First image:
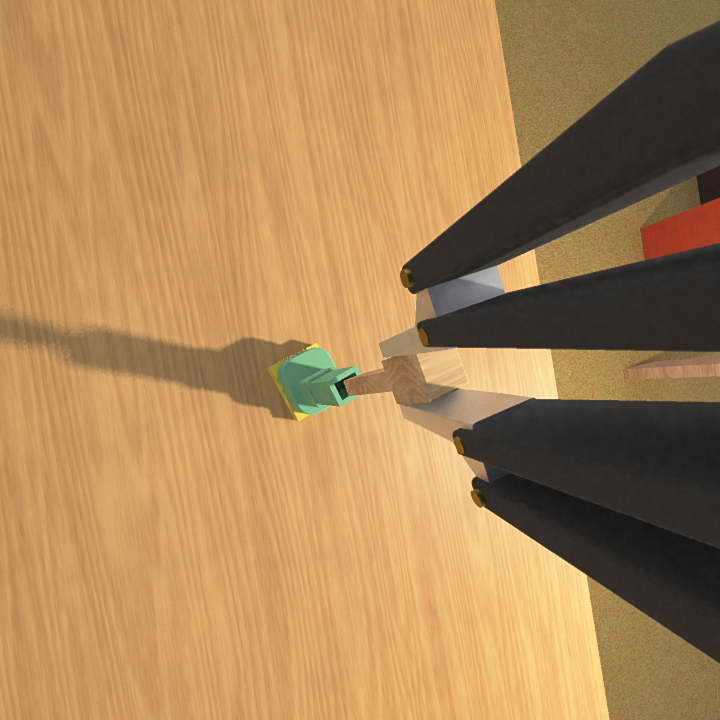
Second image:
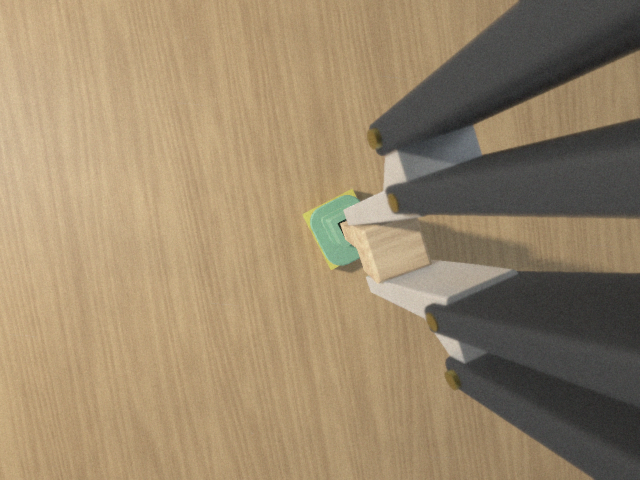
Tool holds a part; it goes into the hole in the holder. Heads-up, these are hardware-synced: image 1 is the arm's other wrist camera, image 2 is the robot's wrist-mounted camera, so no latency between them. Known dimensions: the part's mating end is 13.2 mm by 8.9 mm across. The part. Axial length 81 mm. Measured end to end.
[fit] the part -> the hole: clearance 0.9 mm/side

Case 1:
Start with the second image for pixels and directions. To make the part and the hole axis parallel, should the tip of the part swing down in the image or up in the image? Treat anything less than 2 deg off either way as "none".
Down
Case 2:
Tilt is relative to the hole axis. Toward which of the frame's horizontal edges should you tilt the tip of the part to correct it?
Toward the bottom edge
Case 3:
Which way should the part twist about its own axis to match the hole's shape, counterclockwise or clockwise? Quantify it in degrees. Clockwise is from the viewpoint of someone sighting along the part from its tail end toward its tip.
Counterclockwise, 8 deg
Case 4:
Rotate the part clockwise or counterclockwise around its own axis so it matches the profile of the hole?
Counterclockwise
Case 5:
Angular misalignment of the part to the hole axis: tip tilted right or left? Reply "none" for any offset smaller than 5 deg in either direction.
none
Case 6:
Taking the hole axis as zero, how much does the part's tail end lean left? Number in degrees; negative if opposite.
-1
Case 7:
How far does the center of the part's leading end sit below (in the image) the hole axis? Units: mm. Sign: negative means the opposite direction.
0.6
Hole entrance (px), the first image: x=348, y=385
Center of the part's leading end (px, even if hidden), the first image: x=355, y=384
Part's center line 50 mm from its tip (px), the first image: x=399, y=376
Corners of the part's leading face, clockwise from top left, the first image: x=344, y=381, x=362, y=374, x=367, y=387, x=349, y=394
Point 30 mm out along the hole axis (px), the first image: x=371, y=384
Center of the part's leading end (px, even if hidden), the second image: x=354, y=227
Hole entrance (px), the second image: x=353, y=225
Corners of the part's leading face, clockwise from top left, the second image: x=341, y=224, x=362, y=216, x=367, y=230, x=346, y=237
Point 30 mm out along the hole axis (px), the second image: x=362, y=227
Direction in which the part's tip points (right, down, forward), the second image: [-0.08, -0.11, 0.99]
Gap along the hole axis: 8.5 mm
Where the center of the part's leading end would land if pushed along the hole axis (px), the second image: x=352, y=226
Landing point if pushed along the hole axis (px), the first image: x=350, y=384
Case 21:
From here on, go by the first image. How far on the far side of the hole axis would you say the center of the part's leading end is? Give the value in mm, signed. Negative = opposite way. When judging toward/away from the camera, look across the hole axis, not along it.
0.9
